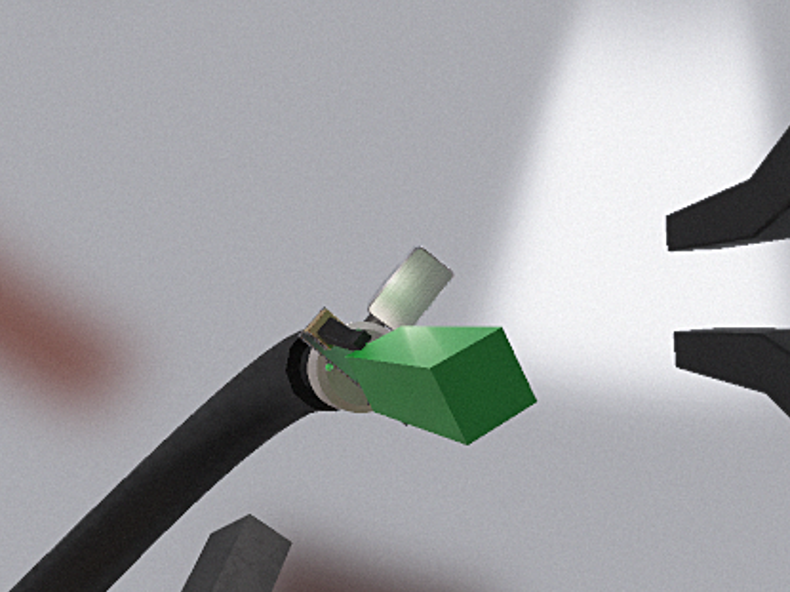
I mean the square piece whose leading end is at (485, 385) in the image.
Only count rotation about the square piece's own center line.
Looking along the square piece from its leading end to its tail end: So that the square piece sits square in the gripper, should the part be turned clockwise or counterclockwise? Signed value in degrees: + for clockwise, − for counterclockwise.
-22.1
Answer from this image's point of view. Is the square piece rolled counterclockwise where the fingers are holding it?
No
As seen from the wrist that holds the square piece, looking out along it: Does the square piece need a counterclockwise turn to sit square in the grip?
No
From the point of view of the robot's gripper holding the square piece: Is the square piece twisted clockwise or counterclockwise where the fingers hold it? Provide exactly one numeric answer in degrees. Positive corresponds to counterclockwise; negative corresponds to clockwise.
22.1
